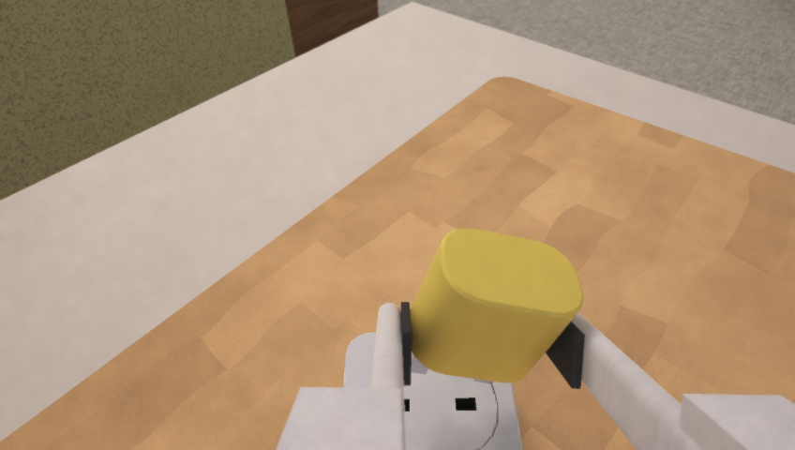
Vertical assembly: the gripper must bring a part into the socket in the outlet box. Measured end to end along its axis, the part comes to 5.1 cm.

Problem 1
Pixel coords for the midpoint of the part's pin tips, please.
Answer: (448, 373)

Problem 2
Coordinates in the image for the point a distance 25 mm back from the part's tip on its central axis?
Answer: (476, 327)

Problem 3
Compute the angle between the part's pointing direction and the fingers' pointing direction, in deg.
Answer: 56.1

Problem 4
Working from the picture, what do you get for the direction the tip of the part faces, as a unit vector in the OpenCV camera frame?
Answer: [-0.25, 0.70, 0.67]

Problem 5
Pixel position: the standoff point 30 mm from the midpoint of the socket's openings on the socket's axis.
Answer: (433, 355)

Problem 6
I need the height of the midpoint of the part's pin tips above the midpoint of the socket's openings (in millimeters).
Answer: 15

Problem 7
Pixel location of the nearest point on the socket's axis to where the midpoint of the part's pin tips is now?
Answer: (432, 382)

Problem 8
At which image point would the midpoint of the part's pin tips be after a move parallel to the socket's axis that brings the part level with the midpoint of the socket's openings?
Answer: (447, 395)

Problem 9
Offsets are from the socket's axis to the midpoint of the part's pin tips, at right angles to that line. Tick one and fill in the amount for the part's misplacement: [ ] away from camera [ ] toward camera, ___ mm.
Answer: Away from camera, 4 mm

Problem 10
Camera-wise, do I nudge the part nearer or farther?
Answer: nearer

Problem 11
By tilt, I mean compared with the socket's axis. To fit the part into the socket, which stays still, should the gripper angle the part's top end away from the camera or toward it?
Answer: Angle the top end 2.4 degrees toward the camera.

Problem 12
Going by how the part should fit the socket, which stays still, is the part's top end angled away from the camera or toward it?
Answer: The top end is angled 2.4 degrees away from the camera.

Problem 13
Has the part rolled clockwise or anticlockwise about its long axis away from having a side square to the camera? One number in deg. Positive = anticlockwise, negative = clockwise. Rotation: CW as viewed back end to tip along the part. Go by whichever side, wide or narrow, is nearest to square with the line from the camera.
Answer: 30.7

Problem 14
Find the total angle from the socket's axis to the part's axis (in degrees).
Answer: 16.9
